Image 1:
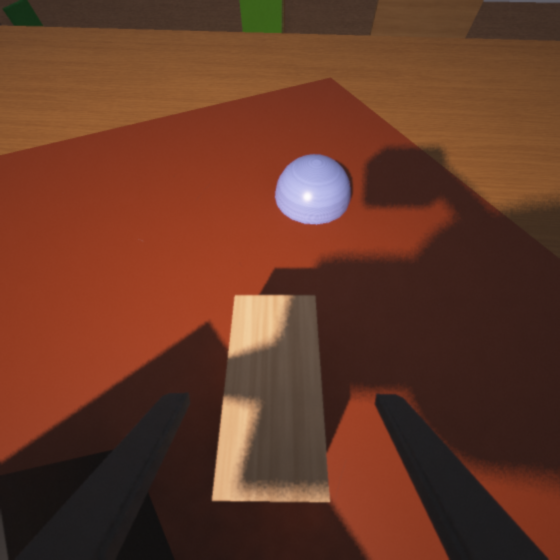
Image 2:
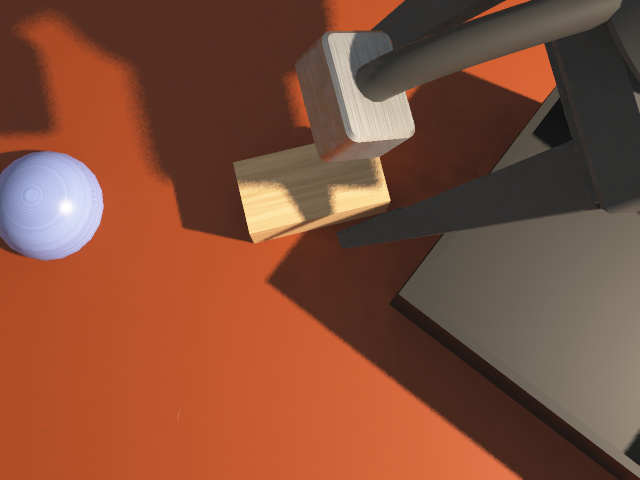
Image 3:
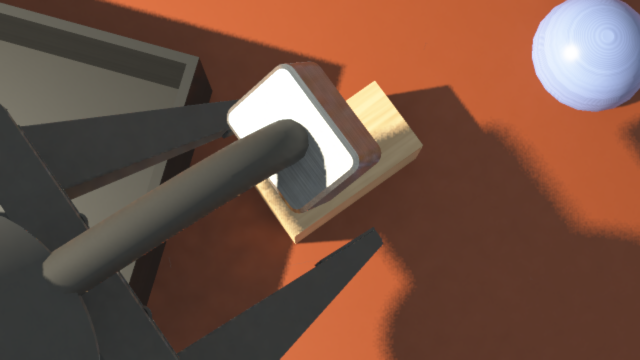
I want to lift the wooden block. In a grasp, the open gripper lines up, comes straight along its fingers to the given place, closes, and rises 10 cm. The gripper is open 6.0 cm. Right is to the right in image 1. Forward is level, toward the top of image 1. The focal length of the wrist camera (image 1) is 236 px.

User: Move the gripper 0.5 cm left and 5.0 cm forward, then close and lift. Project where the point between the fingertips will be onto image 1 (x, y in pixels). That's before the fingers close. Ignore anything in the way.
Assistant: (269, 267)

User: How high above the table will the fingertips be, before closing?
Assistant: 3.6 cm

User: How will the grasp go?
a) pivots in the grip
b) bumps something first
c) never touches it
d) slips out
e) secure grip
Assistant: c
